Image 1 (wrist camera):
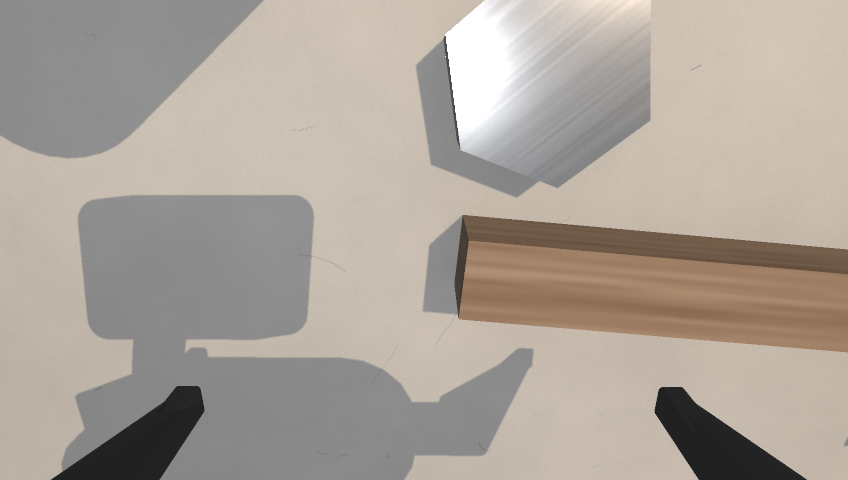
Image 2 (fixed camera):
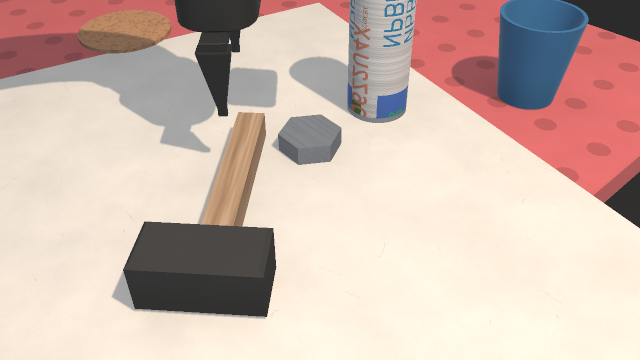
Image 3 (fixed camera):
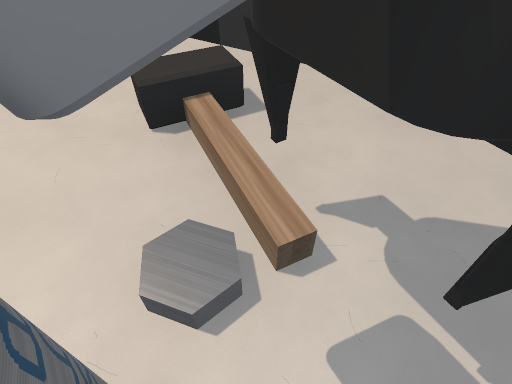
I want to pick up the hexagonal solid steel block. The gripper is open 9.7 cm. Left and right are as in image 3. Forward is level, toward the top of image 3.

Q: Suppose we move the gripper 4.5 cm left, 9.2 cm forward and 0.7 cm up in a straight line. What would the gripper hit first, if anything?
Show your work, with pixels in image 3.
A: Path of the gripper's tip: (346, 201) to (244, 82)
Height above the table: 4.7 cm to 5.5 cm
Nothing is in the way.
Answer: Nothing
